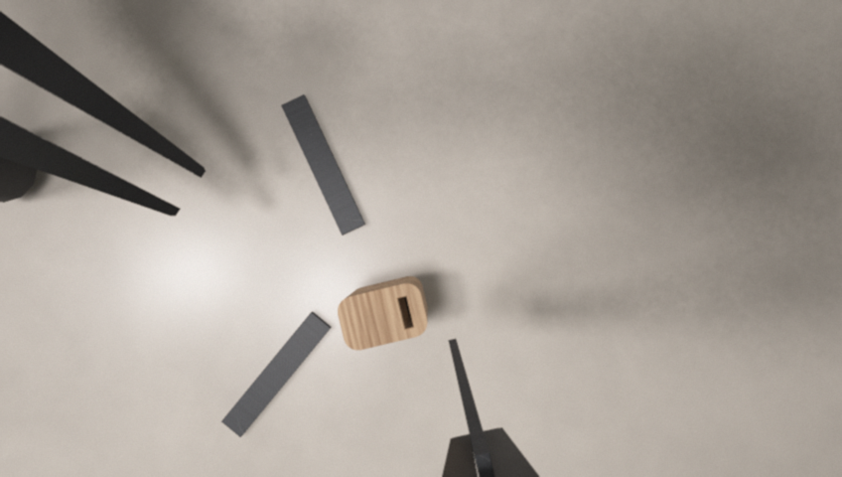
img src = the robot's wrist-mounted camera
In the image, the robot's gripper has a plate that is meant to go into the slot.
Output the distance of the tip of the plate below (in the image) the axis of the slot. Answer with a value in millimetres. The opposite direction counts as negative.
+13.3

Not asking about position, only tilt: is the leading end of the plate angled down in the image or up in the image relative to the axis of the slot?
up

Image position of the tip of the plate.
(455, 355)

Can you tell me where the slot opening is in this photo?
(405, 312)

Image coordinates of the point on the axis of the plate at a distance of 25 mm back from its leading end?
(461, 376)

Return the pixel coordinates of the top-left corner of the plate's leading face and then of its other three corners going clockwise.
(448, 339), (456, 338), (463, 371), (455, 373)

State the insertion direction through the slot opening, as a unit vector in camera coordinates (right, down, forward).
[0.01, -0.01, 1.00]

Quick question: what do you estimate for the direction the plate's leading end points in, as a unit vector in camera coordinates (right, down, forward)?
[-0.01, -0.05, 1.00]

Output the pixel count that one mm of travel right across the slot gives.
1.8

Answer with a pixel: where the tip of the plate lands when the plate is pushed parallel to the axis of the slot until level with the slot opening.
(451, 336)

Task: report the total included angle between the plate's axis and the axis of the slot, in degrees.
3
